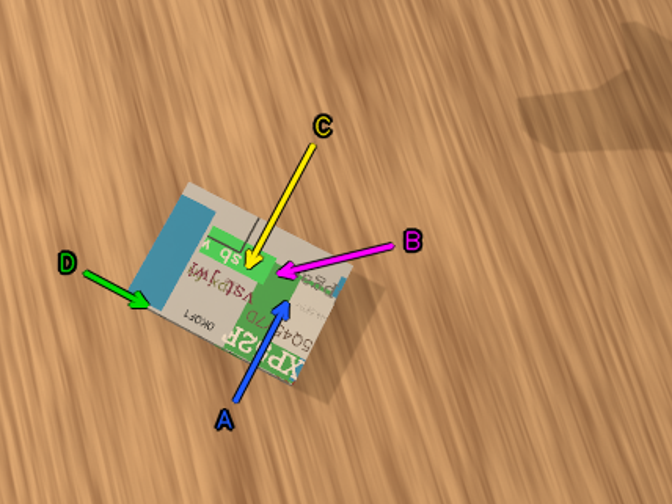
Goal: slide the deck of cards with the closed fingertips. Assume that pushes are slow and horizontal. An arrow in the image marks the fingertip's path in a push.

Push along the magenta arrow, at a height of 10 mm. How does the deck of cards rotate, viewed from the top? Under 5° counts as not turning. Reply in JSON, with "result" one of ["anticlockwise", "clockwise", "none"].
{"result": "clockwise"}
